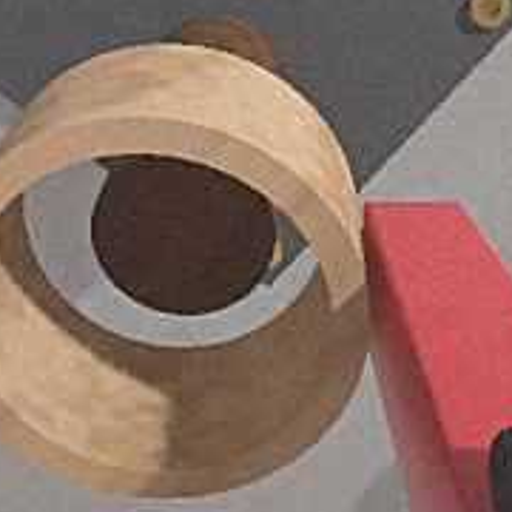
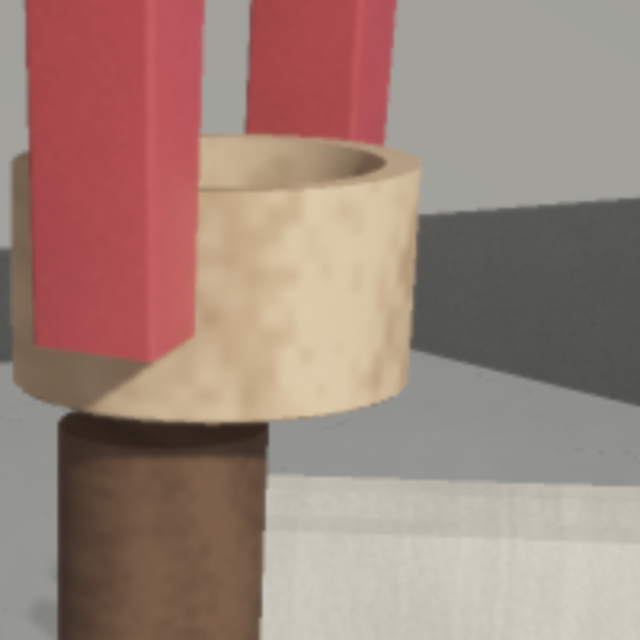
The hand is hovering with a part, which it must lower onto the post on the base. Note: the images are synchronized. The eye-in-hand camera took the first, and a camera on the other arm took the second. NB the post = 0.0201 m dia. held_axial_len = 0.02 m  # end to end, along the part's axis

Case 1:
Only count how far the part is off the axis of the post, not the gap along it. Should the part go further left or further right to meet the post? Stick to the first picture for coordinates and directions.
right
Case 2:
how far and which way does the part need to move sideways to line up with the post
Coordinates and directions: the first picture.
1.3 mm right
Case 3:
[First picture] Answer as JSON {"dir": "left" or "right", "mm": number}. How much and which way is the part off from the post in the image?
{"dir": "left", "mm": 1.3}
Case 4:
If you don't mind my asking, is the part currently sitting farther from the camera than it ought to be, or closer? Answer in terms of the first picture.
closer
